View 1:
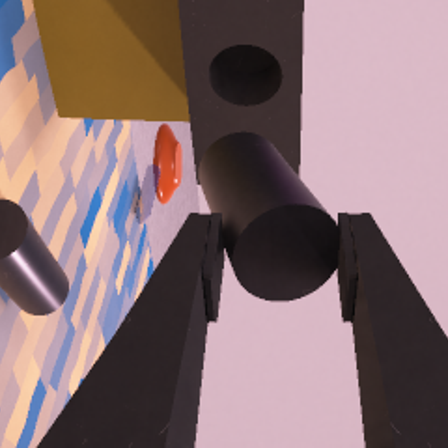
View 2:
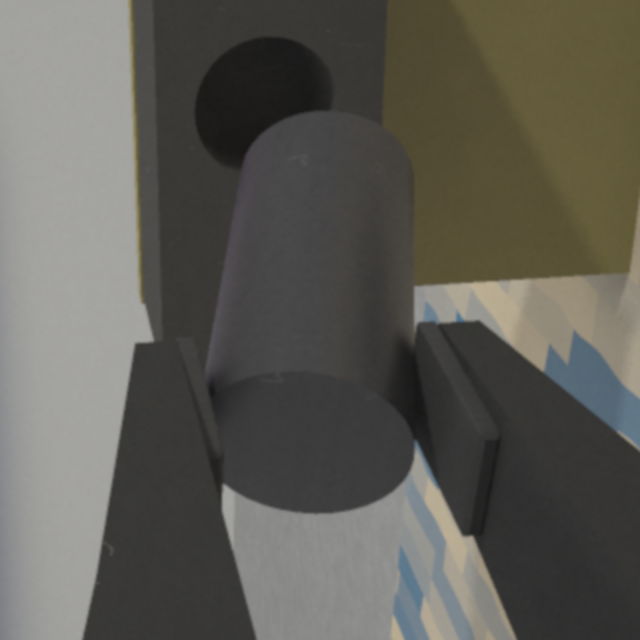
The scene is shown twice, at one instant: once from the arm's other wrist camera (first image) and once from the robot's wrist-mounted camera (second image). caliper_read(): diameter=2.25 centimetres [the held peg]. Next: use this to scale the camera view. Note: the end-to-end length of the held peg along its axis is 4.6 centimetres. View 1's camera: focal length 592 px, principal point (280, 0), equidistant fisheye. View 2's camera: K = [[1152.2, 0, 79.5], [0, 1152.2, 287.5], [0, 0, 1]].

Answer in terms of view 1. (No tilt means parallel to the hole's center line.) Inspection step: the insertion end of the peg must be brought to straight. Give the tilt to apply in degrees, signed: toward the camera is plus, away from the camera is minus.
22°
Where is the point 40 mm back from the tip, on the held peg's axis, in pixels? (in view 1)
(281, 241)
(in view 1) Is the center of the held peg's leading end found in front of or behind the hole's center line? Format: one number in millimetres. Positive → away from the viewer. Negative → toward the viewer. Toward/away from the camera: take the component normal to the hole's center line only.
0.2
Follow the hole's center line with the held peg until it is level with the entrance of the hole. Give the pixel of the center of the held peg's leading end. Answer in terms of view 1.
(247, 77)
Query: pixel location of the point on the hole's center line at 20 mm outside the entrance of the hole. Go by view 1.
(242, 113)
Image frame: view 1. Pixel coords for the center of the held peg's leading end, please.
(240, 171)
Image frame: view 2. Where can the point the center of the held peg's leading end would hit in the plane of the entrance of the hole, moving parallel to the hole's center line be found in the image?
(261, 107)
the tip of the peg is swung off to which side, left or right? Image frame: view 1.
left
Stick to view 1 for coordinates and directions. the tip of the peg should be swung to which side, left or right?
right
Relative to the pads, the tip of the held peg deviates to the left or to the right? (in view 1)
left
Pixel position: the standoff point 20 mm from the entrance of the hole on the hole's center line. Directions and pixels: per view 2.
(291, 137)
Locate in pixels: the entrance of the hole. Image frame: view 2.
(266, 109)
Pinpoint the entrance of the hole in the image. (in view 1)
(245, 76)
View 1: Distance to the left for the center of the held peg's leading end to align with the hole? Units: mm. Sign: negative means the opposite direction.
0.7
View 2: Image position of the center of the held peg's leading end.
(326, 182)
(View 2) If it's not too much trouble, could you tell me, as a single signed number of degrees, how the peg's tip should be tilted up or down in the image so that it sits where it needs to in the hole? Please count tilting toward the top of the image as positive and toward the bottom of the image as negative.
-21°
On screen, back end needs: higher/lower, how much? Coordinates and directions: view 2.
Higher, 21°
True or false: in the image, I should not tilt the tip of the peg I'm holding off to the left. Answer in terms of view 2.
False
